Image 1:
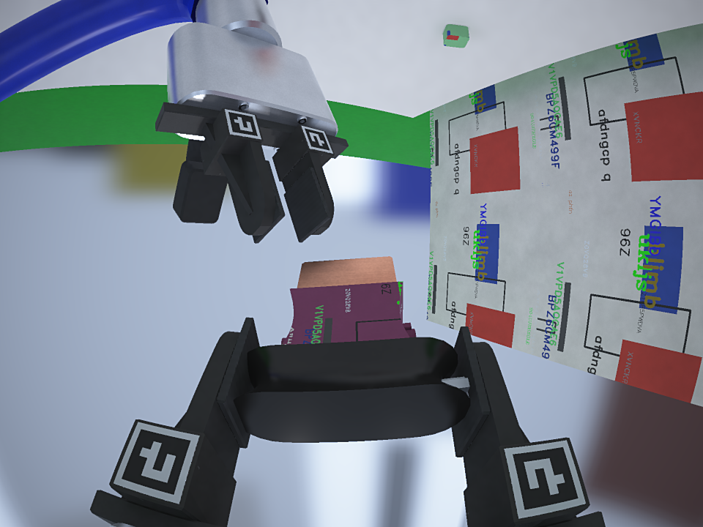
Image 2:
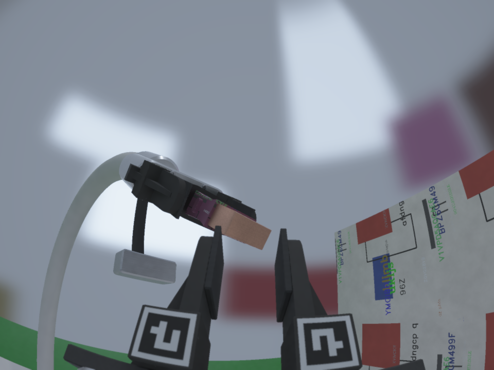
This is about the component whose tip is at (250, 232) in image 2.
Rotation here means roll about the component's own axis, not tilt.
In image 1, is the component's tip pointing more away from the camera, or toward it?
away
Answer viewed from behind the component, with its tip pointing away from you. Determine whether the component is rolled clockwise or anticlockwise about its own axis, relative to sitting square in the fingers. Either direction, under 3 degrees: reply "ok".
anticlockwise
